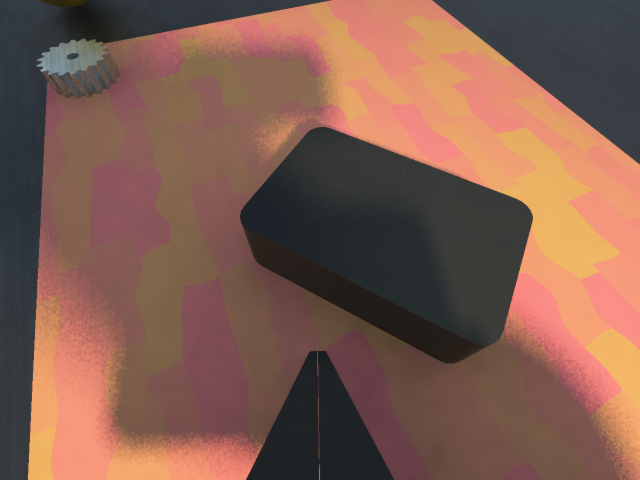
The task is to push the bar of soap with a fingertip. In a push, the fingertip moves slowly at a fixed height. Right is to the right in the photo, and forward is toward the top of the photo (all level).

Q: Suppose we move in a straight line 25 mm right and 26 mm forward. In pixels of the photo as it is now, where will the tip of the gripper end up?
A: (388, 278)

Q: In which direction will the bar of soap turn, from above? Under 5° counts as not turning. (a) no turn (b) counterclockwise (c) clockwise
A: b

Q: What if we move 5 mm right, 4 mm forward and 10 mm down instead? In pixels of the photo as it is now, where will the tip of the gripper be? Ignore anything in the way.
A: (333, 350)

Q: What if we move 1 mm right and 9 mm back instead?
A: (320, 390)
